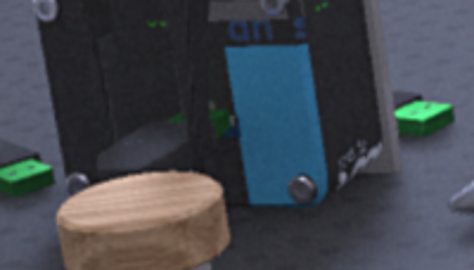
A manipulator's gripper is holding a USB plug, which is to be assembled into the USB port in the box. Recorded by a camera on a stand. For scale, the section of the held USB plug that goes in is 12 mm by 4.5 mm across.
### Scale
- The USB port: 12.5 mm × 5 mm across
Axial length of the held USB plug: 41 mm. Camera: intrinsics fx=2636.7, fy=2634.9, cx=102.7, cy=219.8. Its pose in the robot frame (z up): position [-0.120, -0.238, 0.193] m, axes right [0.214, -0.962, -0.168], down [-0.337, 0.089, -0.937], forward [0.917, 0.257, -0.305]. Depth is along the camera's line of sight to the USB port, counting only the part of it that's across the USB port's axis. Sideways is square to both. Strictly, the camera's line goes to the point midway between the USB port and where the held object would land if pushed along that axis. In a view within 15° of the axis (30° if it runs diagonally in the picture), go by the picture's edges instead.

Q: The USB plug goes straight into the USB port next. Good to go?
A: No. Shift the USB plug 2.3 mm toward the bottom of the picture and 1.3 mm further from the camera. Then guide it straight in.

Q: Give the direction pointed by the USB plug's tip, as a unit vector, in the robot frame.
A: [0.95, -0.31, 0.00]

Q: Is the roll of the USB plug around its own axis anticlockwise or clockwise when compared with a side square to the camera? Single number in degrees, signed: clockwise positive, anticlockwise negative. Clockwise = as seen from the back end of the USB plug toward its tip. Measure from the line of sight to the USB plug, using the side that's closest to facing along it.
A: 29

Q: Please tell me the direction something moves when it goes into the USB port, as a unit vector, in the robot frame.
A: [0.95, -0.31, 0.00]

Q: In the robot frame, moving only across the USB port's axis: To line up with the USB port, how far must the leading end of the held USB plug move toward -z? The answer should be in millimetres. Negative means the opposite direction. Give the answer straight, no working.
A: 2.7

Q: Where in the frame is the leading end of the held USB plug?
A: (208, 119)

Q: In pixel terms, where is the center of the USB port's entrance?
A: (214, 126)

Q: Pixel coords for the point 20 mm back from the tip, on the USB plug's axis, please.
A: (166, 147)

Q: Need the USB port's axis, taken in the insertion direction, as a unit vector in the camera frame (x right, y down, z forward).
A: [0.50, -0.35, 0.79]

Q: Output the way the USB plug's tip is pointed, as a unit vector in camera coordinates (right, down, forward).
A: [0.50, -0.35, 0.79]

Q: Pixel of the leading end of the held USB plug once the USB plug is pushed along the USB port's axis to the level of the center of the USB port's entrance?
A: (213, 115)

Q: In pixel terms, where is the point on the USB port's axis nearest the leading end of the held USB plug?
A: (209, 130)
